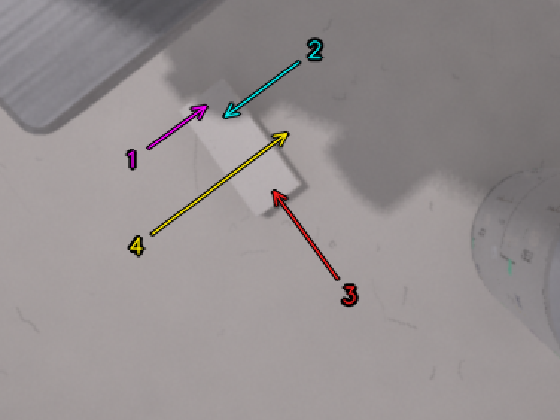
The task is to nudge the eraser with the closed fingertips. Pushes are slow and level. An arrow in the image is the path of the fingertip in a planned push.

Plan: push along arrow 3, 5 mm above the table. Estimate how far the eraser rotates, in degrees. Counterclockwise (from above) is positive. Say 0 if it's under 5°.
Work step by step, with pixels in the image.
The push goes from [337, 278] to [274, 192].
In the image, it goes mostly up.
The center of mass is at [241, 147].
The push's line passes through the center of mass.
Pushing up, through the center of mass, slides it with almost no turn.
Answer: 0
